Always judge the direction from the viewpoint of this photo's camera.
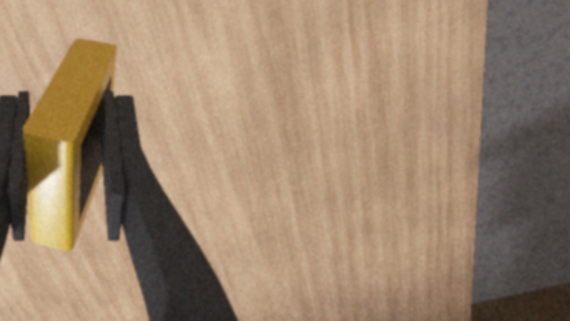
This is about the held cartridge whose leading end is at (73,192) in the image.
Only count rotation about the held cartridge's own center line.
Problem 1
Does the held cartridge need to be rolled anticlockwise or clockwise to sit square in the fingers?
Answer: anticlockwise
